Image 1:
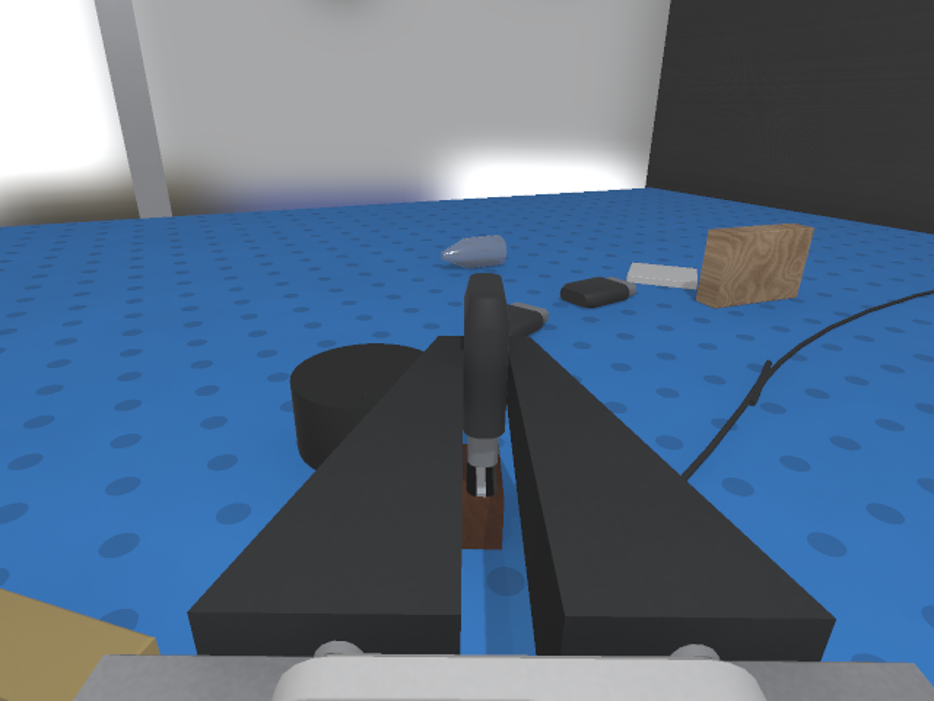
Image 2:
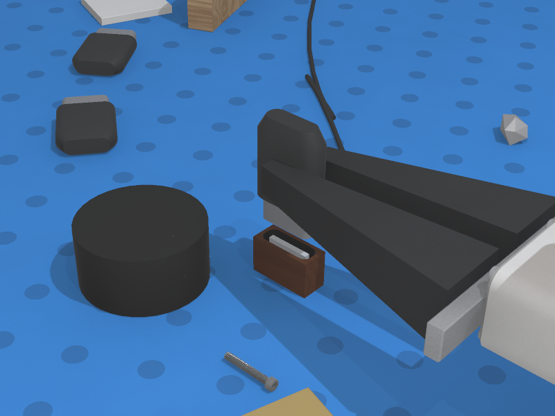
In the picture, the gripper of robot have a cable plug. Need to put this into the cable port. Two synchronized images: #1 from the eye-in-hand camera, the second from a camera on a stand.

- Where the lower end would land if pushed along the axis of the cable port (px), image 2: (288, 244)
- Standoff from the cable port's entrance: 9 mm
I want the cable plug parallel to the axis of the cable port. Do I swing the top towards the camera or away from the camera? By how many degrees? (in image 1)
0.0°
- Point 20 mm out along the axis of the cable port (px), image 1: (482, 408)
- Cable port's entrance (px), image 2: (288, 243)
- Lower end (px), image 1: (481, 443)
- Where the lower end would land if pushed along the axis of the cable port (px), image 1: (480, 470)
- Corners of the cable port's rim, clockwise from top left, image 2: (259, 236), (273, 227), (319, 251), (305, 261)
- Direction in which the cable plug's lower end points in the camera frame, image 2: [-0.01, 0.83, 0.56]
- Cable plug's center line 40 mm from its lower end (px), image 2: (291, 134)
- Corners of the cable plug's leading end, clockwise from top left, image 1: (467, 421), (494, 421), (498, 468), (467, 467)
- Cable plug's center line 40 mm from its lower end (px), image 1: (485, 306)
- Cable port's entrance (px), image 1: (481, 470)
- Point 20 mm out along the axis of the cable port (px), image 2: (289, 201)
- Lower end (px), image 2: (289, 224)
